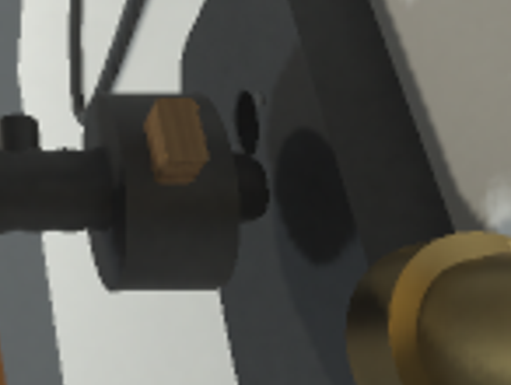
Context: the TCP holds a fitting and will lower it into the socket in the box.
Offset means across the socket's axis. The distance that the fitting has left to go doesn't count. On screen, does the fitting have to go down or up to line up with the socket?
Up

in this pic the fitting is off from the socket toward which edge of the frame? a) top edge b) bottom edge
b

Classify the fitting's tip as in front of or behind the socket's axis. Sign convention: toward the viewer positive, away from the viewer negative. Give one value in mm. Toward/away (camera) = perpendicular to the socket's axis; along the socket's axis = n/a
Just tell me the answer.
15.4

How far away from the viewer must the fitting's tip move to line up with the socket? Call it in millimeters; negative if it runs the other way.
15.4

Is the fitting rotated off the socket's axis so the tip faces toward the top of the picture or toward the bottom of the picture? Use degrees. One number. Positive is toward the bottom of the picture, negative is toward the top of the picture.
-1

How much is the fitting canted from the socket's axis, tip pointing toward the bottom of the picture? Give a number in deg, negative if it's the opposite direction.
-1

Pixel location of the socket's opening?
[245, 123]

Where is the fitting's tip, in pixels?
[257, 187]

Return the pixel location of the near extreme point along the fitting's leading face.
[268, 188]

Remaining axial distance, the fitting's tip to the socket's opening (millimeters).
4.6 mm

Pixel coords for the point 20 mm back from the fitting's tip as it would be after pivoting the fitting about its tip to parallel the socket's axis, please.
[119, 186]

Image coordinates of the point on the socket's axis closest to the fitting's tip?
[217, 123]

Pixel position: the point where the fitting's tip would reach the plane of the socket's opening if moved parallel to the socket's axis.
[289, 187]
